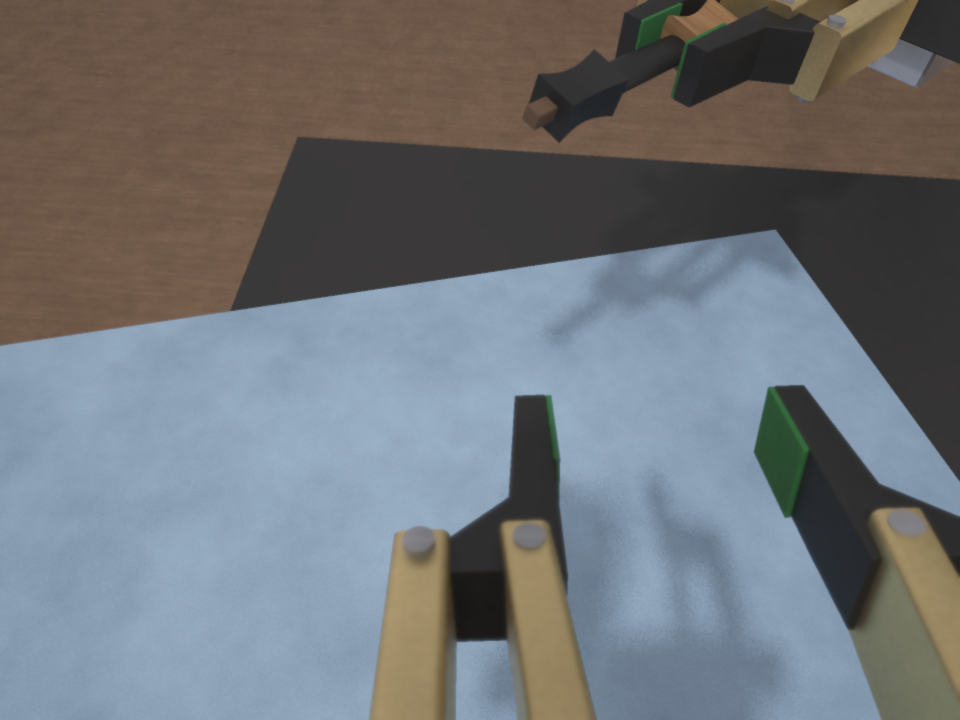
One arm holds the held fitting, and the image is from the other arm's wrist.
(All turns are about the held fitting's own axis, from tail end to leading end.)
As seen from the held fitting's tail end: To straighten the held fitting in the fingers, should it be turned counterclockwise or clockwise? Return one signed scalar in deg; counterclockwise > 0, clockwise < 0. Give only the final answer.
-12.7
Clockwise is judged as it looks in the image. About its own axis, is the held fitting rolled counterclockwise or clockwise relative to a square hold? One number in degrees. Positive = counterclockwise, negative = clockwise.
-12.7
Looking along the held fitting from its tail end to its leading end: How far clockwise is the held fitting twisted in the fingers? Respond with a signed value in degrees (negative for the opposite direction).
-12.7
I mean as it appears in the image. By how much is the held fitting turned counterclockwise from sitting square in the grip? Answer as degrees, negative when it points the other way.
-12.7
